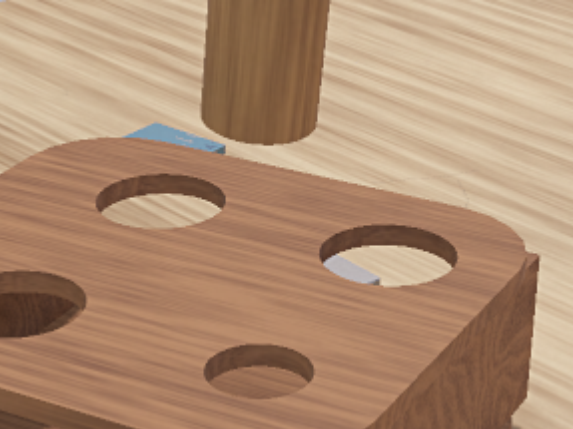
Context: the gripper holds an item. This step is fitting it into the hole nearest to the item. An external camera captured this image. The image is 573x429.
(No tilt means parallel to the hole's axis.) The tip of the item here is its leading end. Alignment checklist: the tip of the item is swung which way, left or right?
left

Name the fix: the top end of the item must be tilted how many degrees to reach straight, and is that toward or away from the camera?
4 degrees away from the camera
